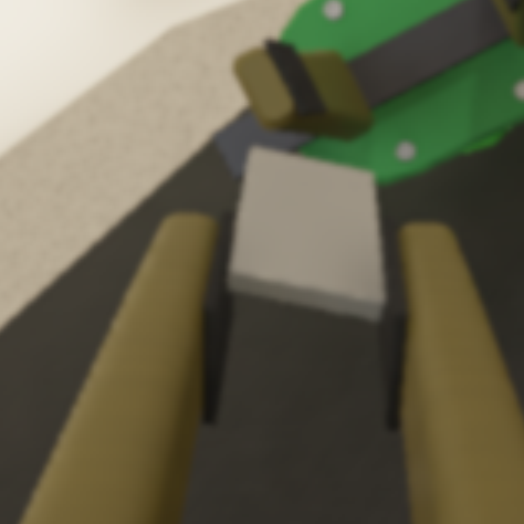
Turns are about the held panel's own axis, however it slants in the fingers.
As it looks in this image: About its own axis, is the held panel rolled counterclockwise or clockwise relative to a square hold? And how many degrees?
11 degrees clockwise
